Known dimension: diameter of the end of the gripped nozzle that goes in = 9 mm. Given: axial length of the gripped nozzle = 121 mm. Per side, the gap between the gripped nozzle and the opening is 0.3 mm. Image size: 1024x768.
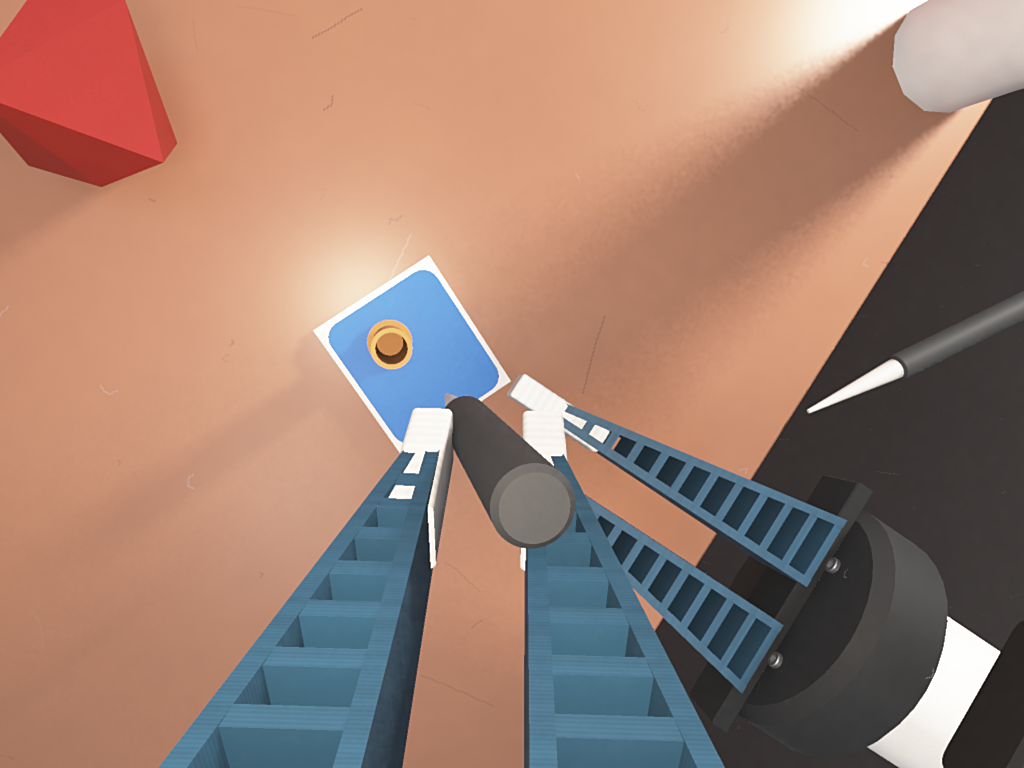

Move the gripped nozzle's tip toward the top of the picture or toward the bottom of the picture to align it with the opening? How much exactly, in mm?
Up, 14.8 mm

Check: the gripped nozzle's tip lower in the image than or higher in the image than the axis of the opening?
Lower

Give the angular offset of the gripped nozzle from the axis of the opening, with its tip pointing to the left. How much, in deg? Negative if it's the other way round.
0

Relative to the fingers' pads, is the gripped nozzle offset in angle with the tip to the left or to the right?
Left

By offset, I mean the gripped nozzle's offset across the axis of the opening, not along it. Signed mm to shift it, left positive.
16.6 mm

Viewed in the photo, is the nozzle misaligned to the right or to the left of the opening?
Right
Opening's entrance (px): (391, 348)
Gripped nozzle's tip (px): (447, 396)
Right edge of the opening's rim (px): (407, 348)
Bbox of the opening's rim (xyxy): [375, 332, 407, 364]
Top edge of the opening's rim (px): (391, 332)
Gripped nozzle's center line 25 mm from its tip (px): (456, 407)
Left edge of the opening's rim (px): (375, 348)
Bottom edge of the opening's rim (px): (391, 364)
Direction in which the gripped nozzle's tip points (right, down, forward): [-0.18, -0.11, 0.98]
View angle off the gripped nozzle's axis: 9°
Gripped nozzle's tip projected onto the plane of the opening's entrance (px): (447, 396)
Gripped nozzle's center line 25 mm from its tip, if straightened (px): (456, 407)
